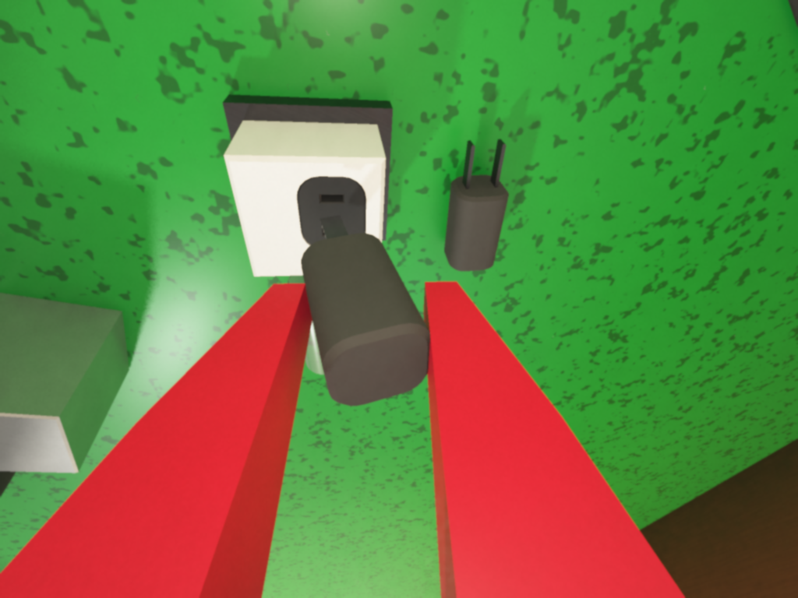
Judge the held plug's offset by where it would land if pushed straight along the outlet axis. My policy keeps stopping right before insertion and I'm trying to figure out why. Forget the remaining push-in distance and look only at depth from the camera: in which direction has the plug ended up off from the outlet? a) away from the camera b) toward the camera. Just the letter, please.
a

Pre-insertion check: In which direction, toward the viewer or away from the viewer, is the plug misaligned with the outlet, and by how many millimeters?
Away from the viewer, 1.4 mm

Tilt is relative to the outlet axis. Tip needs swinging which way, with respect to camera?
Toward the camera.

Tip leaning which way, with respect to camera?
Away from the camera.

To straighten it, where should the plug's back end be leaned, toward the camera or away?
It should be leaned away from the camera.

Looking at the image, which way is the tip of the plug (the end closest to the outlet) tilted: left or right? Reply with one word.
left

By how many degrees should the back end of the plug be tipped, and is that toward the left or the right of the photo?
10°, toward the left.

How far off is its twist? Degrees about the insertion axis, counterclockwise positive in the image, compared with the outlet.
+5

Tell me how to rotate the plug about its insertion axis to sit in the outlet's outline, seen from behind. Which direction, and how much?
Clockwise, 5 degrees

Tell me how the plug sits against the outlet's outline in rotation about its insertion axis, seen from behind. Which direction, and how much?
Counterclockwise, 5 degrees
